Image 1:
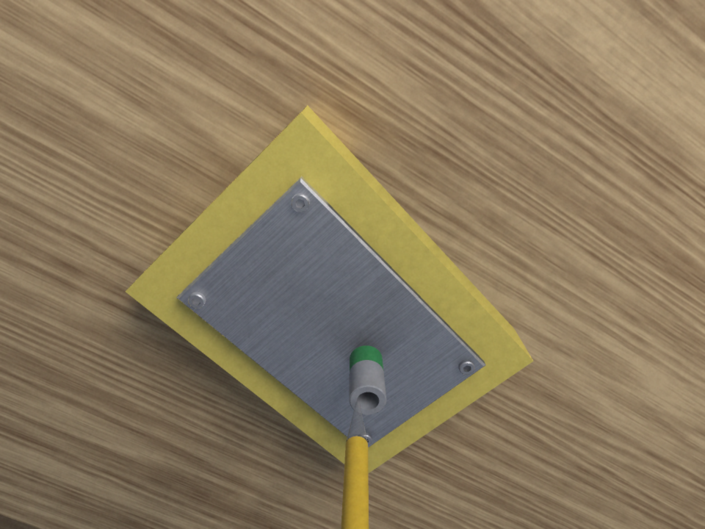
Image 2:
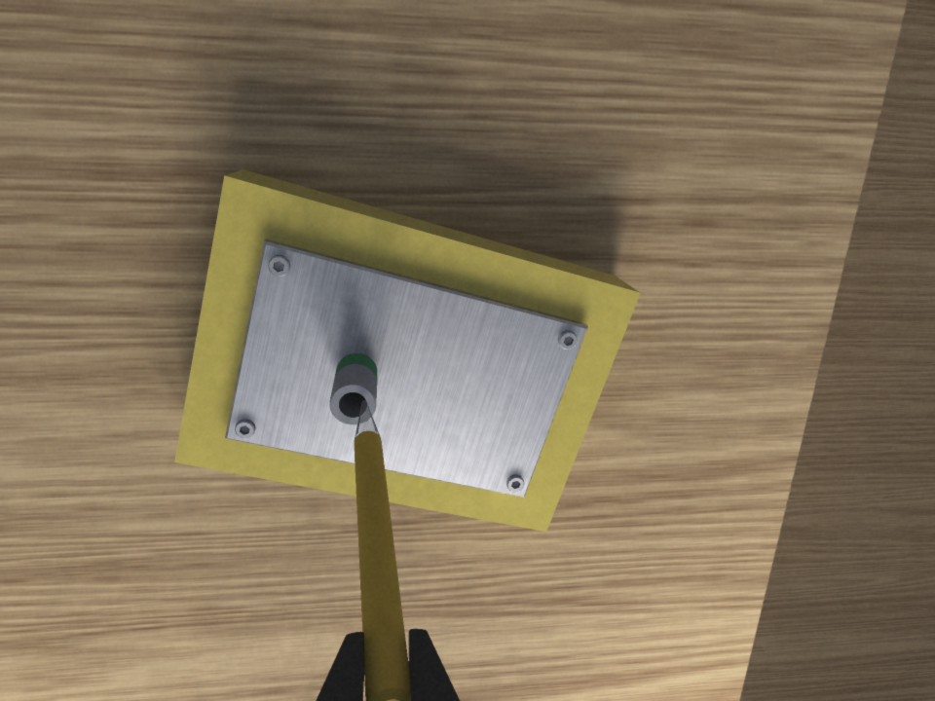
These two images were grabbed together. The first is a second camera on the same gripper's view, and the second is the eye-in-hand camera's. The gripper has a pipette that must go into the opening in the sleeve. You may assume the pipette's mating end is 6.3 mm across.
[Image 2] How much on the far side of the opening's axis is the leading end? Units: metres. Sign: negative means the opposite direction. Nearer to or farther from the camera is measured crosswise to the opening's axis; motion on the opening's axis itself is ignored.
-0.0018
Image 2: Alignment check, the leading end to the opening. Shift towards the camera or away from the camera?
away
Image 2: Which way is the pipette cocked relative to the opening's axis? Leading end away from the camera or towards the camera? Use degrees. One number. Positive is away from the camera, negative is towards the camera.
-3
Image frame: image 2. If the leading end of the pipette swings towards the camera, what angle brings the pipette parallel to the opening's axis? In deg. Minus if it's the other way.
-3
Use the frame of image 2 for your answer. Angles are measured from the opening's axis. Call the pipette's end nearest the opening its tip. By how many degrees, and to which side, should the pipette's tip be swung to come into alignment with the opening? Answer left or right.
4 degrees, right
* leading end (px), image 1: (357, 402)
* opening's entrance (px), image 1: (367, 401)
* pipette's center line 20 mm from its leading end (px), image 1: (356, 444)
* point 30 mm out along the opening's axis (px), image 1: (371, 474)
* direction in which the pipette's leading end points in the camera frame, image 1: [0.02, -0.32, 0.95]
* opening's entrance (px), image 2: (352, 404)
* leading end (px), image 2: (364, 402)
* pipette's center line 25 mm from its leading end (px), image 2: (368, 453)
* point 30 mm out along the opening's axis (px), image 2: (346, 461)
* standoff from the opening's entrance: 0.0015 m
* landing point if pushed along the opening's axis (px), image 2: (364, 399)
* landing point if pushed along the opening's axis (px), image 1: (357, 399)
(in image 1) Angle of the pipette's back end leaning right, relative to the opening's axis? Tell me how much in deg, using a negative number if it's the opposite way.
-1
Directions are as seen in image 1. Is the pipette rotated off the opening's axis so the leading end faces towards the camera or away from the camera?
away
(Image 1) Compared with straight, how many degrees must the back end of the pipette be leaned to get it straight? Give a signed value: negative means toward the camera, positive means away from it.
+5°
